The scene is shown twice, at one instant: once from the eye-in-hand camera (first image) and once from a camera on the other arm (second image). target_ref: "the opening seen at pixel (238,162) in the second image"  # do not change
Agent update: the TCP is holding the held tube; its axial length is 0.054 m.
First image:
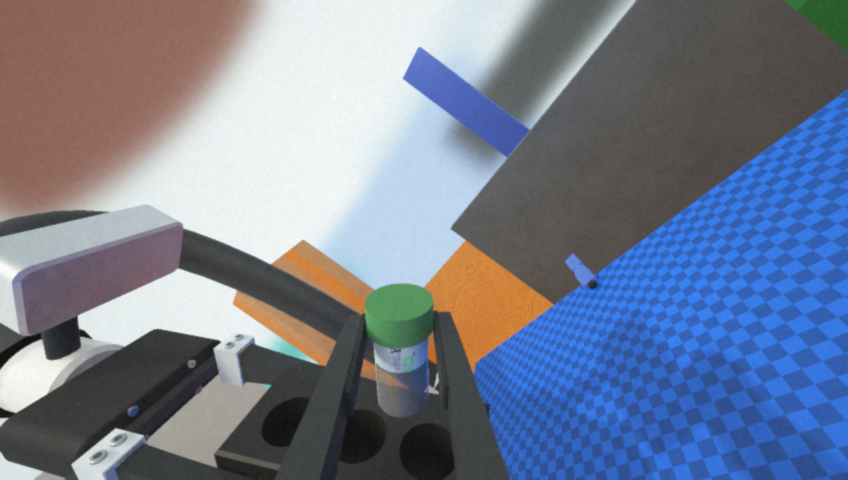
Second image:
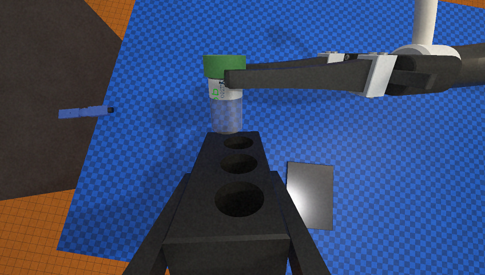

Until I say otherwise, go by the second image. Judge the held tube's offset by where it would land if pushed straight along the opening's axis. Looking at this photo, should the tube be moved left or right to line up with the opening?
It should be moved right.

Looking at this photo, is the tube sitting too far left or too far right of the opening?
It's sitting too far left.

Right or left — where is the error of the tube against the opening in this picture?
Left

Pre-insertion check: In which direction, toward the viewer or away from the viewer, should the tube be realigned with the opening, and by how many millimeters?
Toward the viewer, 20.5 mm

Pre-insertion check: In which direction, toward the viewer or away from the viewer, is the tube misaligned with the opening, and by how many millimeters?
Away from the viewer, 20.5 mm

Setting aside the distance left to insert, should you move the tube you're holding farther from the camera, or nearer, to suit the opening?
Nearer

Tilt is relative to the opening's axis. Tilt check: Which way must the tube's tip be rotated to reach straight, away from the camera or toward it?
The tip must be rotated 3° toward the camera.

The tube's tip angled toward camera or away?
away
